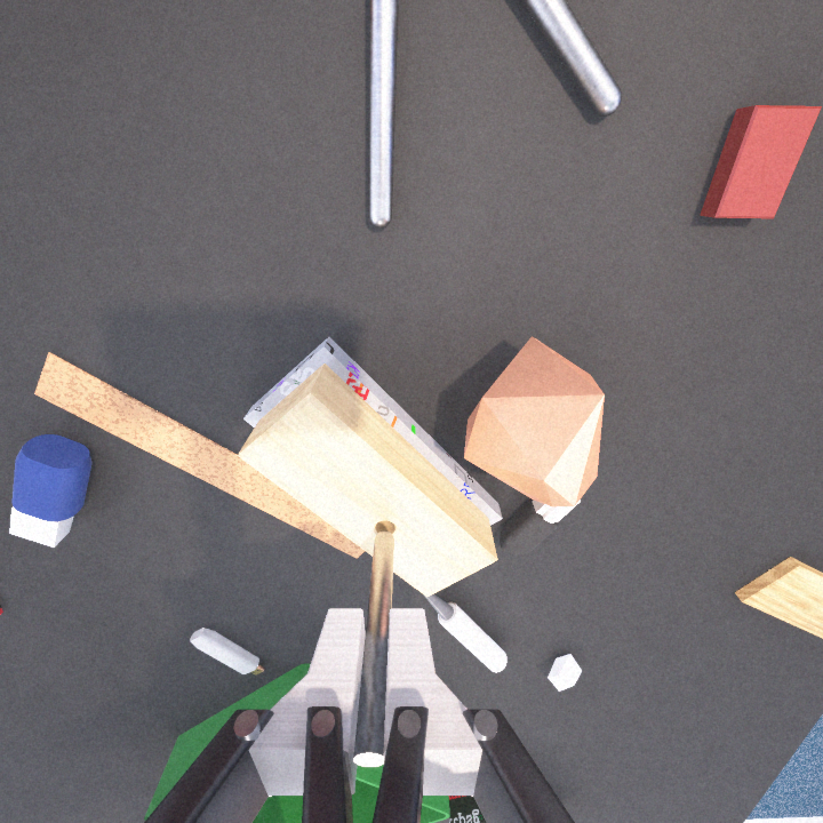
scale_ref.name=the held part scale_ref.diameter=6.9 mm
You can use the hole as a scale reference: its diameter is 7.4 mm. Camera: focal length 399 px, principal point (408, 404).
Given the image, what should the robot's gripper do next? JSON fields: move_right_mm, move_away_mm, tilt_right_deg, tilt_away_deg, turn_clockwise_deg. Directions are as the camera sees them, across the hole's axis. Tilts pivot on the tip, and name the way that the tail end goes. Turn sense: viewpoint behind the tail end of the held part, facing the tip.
{"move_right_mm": 0.0, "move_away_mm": 0.0, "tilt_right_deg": -1, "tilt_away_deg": 1, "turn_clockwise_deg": 0}
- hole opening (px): (385, 529)
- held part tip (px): (384, 533)
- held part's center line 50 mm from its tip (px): (374, 691)
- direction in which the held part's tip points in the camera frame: [0.00, -0.48, 0.87]
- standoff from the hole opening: 1.8 mm
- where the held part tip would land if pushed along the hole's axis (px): (385, 529)
